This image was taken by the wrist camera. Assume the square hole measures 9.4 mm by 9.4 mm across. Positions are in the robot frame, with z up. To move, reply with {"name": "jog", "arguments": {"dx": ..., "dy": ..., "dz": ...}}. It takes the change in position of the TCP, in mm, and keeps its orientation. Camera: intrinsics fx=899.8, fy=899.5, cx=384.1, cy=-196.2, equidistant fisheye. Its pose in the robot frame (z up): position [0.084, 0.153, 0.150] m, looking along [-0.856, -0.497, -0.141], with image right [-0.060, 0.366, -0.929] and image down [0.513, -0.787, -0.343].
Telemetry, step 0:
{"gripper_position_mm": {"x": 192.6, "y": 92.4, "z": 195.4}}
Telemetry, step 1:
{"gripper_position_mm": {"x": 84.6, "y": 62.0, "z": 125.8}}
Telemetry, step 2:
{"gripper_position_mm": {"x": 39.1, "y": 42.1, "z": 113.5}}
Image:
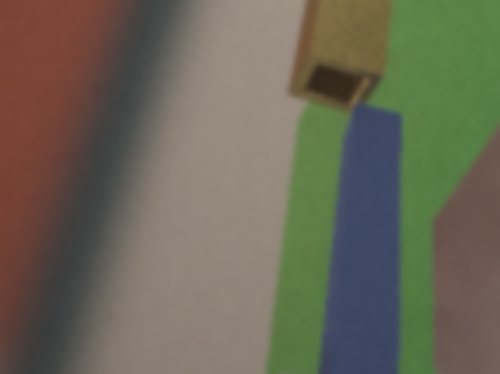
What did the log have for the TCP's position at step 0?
{"x": 192.6, "y": 92.4, "z": 195.4}
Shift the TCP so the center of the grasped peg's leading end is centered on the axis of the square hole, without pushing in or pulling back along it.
{"name": "jog", "arguments": {"dx": 0.3, "dy": 3.9, "dz": 9.3}}
